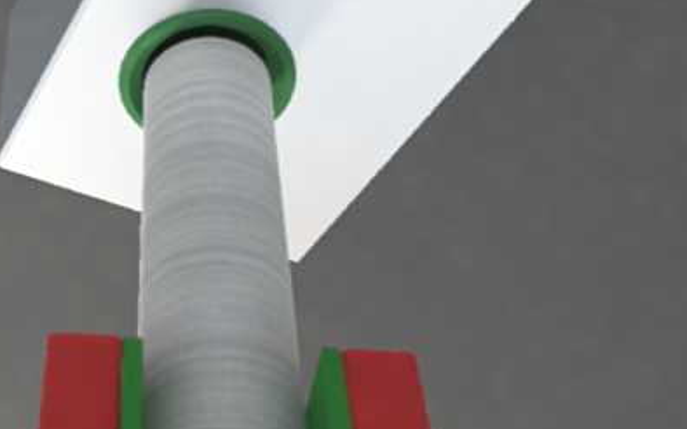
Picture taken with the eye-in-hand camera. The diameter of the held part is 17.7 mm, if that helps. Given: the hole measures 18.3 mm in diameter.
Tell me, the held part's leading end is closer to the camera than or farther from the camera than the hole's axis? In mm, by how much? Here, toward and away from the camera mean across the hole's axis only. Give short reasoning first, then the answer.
Leading end at (207, 90), hole at (206, 85)
Gap along the axis ≈ 0.8 mm
Pushed straight in, it lands at (206, 86)
Its miss has a component of 0.8 px farther from the camera
Scale that way ≈ 5.4 px/mm
Offset = 0.8 / 5.4 = 0.1 mm
Final answer: 0.1 mm farther

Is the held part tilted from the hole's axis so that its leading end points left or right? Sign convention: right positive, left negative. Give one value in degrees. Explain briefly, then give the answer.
Leading end at (207, 90)
50 mm back along its center line: (217, 365)
If it were straight, that would be at (229, 384)
The difference has a component of 10.3 px left
At about 9.1 px/mm, that's 10.3 / 9.1 = 1.1 mm
Its back end leans asin(1.1 / 50) = 1° that way, so its leading end points right
Final answer: 1

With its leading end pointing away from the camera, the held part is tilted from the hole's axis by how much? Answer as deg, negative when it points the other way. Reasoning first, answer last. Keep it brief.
If it were straight, the held part would be seen about 41° from end-on
It's seen about 37° from end-on
Its back end leans 41 - 37 = 4° closer to the camera, so its leading end points farther from the camera
Final answer: 4

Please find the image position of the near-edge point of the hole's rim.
(203, 34)

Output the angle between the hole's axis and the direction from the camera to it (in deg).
41

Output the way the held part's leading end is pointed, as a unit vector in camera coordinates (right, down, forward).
[0.06, -0.68, 0.73]
